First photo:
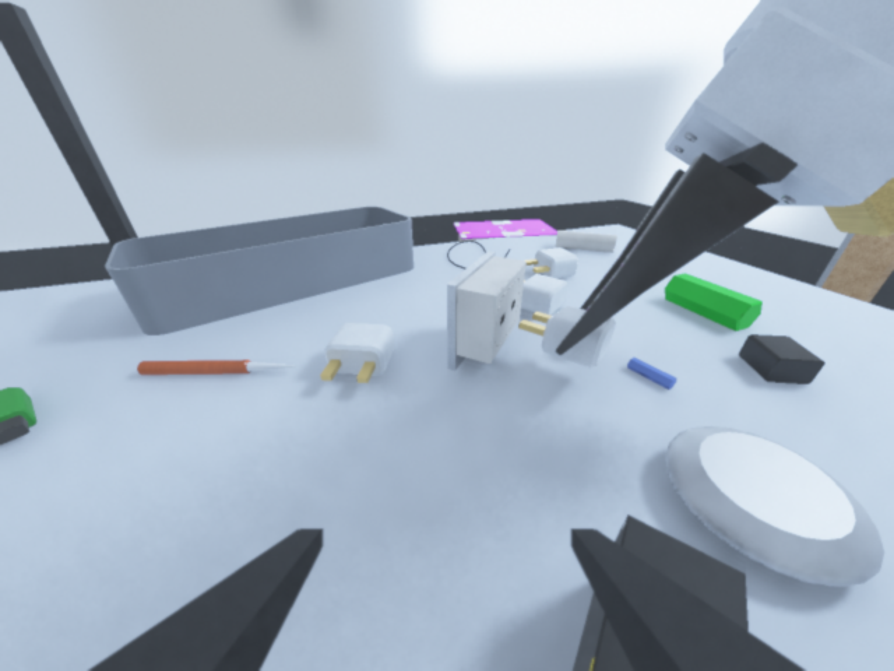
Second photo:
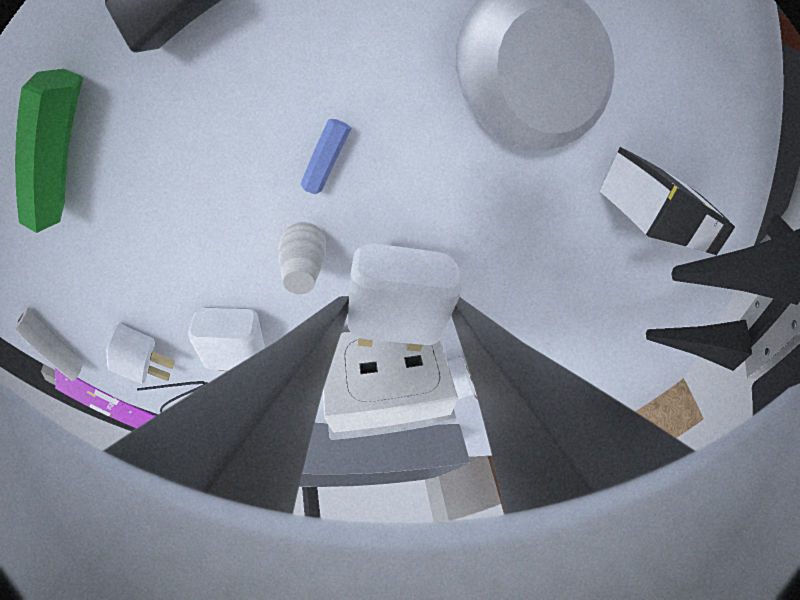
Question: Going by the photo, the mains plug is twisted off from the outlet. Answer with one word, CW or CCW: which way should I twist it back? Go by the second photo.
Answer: CCW
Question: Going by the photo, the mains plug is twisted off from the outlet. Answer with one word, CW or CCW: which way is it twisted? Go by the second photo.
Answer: CW
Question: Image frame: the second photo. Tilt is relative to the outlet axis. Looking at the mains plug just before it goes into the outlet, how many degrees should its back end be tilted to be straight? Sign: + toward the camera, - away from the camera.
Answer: +2°
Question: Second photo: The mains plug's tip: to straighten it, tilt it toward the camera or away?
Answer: Away, by 2°.
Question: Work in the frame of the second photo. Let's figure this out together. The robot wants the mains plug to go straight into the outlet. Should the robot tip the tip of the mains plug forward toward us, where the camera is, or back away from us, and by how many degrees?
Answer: Back away from us, 2 degrees.
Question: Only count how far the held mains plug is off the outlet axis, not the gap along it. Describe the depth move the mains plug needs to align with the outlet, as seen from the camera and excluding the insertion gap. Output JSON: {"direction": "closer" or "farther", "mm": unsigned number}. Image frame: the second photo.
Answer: {"direction": "closer", "mm": 2.6}
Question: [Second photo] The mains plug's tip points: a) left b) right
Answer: a
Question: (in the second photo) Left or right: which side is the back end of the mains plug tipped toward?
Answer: Right
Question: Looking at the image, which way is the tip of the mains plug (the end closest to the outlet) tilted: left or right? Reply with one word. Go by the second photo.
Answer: left
